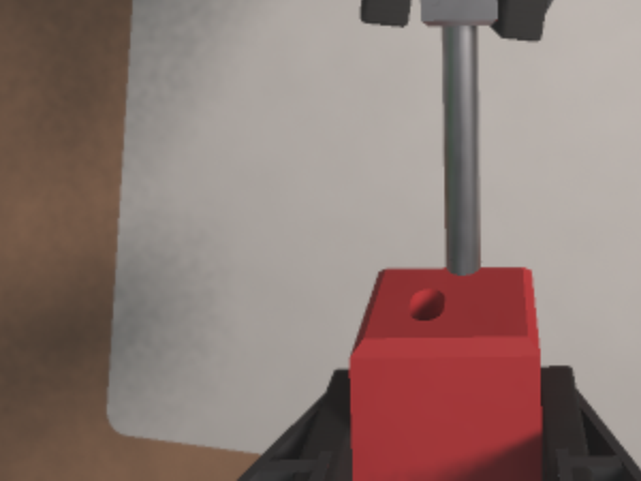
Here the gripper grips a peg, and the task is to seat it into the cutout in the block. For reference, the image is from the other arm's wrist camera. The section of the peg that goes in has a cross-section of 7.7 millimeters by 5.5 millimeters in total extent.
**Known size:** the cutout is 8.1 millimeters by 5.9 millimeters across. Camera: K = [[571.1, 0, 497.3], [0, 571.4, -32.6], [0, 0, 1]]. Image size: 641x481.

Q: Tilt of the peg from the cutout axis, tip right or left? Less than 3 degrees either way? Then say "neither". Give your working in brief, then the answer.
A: Tip at (463, 260)
30 mm back along its center line: (460, 70)
If it were straight, that would be at (460, 70)
The difference has a component of 0.0 px left
At about 6.59 px/mm, that's 0.0 / 6.59 = 0.0 mm
Its rear end leans asin(0.0 / 30) = 0° that way
So: neither
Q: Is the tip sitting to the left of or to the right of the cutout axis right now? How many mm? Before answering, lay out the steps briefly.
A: Tip at (463, 260), cutout at (427, 304)
Gap along the axis ≈ 11.3 mm
Pushed straight in, it lands at (464, 329)
Its miss has a component of 36.9 px right
Scale that way ≈ 6.19 px/mm
Offset = 36.9 / 6.19 = 6.0 mm
So: 6.0 mm right
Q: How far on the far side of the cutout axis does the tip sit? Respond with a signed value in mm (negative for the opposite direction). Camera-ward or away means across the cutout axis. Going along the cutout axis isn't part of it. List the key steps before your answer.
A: Tip at (463, 260), cutout at (427, 304)
Gap along the axis ≈ 11.3 mm
Pushed straight in, it lands at (464, 329)
Its miss has a component of 28.1 px to the near side
Scale that way ≈ 4.17 px/mm
Offset = 28.1 / 4.17 = 6.7 mm
So: -6.7
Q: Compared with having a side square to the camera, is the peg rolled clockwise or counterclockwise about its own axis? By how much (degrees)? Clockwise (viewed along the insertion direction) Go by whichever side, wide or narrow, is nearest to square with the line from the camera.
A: 1 degree clockwise
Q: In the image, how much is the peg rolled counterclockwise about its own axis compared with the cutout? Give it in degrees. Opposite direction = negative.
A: 3
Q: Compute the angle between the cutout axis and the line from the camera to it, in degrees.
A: 56
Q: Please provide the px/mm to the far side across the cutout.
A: 3.9
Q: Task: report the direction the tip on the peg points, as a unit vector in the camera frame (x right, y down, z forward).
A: [0.01, 1.00, 0.07]
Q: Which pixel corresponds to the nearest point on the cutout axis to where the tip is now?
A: (425, 239)
